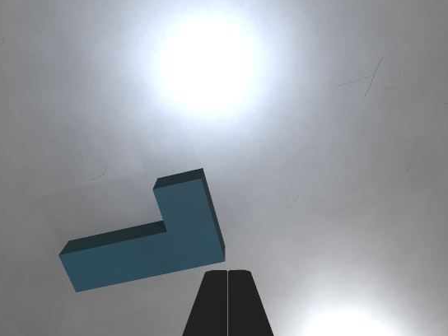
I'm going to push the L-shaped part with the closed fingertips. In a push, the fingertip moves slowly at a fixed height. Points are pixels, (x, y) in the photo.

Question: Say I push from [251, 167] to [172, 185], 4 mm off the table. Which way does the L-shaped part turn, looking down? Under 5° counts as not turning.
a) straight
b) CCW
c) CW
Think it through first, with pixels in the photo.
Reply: In the photo, it goes mostly left.
The center of mass is at [153, 239].
The push's line passes above the center of mass.
Pushing left, above the center of mass, turns it counterclockwise.
Answer: b
